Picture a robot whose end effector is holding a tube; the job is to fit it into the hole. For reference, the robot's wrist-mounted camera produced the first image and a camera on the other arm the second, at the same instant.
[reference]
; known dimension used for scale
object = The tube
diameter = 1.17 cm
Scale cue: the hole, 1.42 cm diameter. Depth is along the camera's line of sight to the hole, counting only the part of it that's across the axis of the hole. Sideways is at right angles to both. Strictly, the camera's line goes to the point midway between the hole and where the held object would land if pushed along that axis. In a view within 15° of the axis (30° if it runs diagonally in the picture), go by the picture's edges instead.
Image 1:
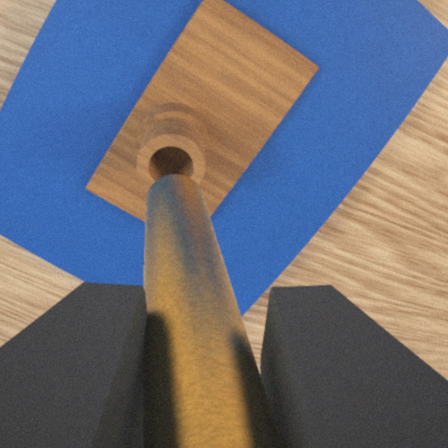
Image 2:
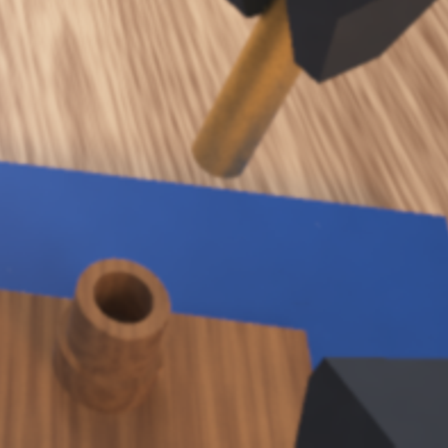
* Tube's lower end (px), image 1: (174, 201)
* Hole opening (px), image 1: (170, 167)
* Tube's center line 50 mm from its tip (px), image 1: (201, 381)
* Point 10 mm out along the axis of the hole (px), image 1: (169, 180)
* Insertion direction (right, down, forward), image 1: [-0.03, -0.33, 0.94]
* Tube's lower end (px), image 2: (218, 156)
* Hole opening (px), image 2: (123, 297)
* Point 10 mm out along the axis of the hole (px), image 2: (130, 272)
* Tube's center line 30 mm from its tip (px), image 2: (269, 63)
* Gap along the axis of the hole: 48.1 mm
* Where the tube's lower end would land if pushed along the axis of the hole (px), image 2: (175, 285)
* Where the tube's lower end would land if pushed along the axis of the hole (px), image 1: (178, 127)

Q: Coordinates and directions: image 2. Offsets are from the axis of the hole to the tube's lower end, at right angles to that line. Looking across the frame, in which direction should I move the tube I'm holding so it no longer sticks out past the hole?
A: To the left.

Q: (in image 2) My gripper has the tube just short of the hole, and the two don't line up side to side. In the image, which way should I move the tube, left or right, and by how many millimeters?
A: Left, 10.5 mm

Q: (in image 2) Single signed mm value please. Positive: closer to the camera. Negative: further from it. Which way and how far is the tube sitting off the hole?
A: -8.5

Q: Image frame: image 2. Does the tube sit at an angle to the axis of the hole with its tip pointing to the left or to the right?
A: Left

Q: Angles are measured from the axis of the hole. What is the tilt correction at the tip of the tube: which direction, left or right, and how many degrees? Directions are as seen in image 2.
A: Right, 7°

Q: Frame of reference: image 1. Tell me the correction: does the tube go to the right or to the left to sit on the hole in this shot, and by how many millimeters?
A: To the left, 1.5 millimeters

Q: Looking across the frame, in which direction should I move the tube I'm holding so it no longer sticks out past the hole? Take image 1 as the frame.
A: To the left.
